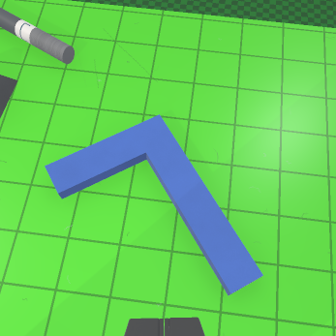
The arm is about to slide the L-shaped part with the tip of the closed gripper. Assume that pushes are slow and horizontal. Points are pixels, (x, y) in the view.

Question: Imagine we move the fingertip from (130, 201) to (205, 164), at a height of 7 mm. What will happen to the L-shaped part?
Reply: It slides along with almost no turn.

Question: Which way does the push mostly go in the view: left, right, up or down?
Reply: right
